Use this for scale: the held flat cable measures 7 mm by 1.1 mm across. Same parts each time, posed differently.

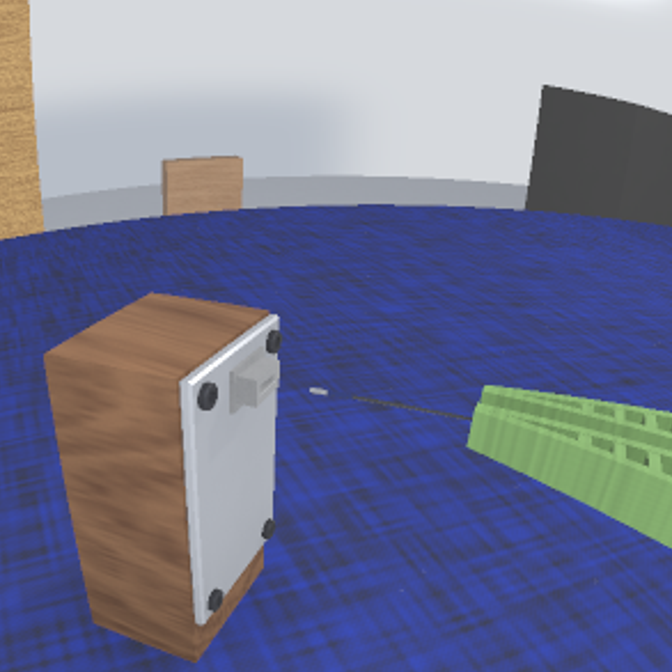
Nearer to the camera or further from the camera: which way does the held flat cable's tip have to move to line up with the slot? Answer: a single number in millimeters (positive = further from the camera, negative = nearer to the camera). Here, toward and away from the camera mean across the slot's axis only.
-1.1

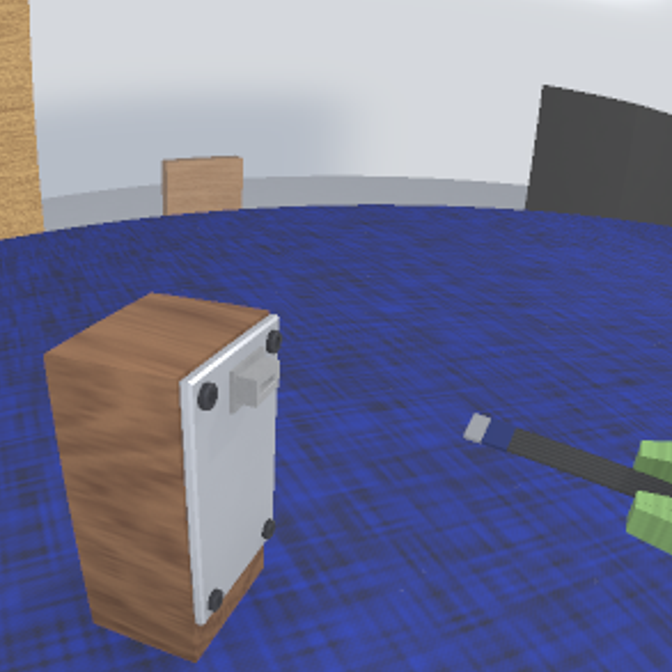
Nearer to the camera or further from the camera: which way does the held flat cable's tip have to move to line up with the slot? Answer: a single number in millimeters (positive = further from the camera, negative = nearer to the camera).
0.3

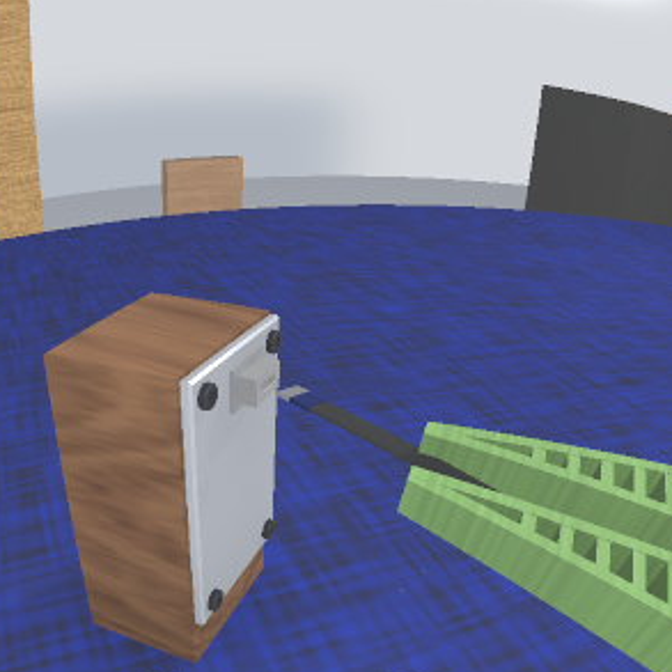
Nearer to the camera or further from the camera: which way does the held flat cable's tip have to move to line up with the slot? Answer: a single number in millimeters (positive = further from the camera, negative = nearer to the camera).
-2.6

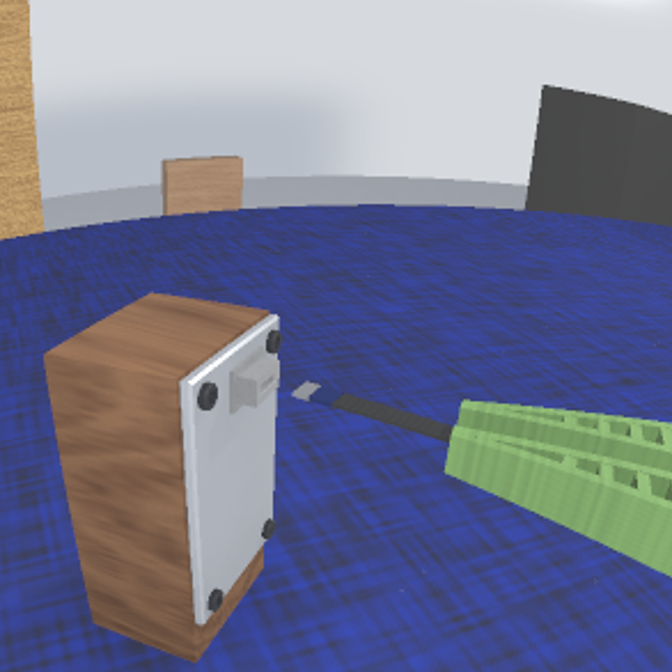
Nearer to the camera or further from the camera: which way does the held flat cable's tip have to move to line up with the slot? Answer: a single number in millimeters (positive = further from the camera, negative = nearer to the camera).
-1.3

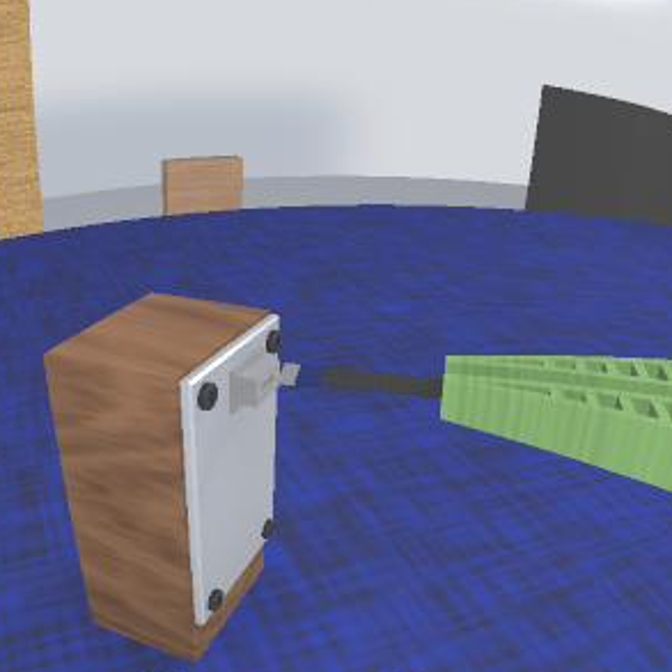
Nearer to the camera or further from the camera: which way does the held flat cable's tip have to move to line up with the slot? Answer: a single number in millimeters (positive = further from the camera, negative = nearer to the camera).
-1.4
